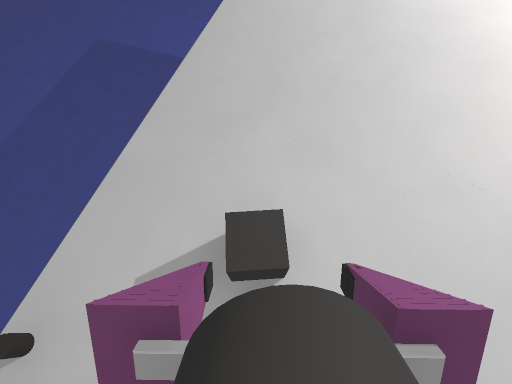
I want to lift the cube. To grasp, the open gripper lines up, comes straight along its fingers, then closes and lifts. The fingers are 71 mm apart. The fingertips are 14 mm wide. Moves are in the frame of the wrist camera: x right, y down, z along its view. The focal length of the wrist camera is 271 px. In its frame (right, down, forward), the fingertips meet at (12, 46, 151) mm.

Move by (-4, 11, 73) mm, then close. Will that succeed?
Yes.

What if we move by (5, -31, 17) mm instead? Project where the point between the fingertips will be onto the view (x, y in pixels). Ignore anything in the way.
(282, 215)

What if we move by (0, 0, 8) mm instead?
(275, 270)
